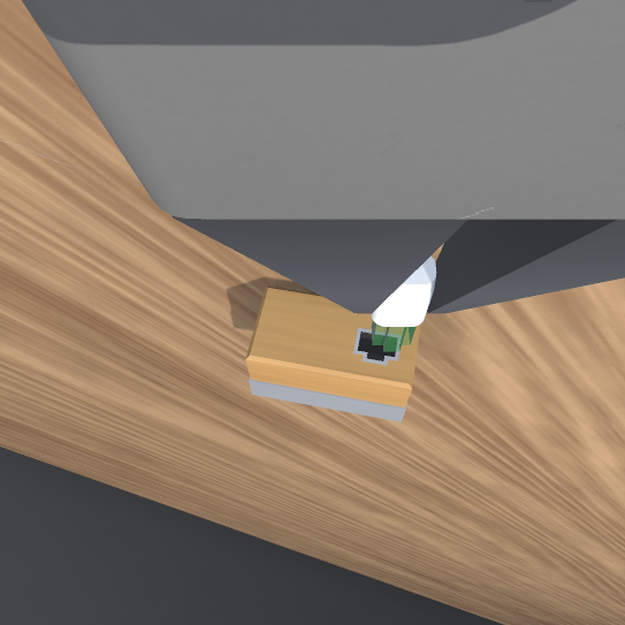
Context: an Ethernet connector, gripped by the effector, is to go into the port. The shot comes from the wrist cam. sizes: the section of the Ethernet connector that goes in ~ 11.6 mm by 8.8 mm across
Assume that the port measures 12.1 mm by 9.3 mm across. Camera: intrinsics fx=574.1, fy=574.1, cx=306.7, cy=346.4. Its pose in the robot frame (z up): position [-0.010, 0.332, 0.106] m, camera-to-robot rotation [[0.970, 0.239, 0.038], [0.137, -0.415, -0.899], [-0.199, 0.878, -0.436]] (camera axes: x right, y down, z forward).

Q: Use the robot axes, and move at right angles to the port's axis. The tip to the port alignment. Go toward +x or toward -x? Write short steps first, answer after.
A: Move to the right ≈ -3.3 mm, along [0.99, 0.15, 0.07]
Move away from the viewer ≈ 0.0 mm, along [0.07, 0.01, -1.00]
x: -3.3 × 0.99 + 0.0 × 0.07 = -3.3 mm
=> -x
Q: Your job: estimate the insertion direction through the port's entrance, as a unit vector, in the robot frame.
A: [0.15, -0.99, 0.00]
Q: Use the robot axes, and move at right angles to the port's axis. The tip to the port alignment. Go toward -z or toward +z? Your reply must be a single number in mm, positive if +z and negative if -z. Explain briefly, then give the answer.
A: Move to the right ≈ -3.3 mm, along [0.99, 0.15, 0.07]
Move away from the viewer ≈ 0.0 mm, along [0.07, 0.01, -1.00]
z: -3.3 × 0.07 + 0.0 × -1.0 = -0.2 mm
=> -0.2
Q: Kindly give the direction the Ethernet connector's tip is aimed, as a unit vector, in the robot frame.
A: [0.15, -0.99, 0.04]
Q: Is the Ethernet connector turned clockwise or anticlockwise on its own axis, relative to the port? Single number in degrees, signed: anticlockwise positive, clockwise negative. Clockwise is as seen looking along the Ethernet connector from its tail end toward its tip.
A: +11
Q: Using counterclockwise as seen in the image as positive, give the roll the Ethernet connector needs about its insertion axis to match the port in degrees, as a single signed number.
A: -11
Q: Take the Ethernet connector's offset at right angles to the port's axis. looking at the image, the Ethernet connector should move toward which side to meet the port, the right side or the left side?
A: the left side
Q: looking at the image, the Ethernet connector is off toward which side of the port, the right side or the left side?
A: the right side
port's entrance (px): (377, 344)
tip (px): (390, 336)
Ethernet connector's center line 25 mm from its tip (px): (402, 291)
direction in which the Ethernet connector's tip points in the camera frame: [0.00, 0.48, 0.88]
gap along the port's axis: 7.0 mm
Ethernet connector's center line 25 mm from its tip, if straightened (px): (401, 294)
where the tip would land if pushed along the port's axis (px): (387, 346)
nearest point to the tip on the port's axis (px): (380, 334)
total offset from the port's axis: 3.3 mm
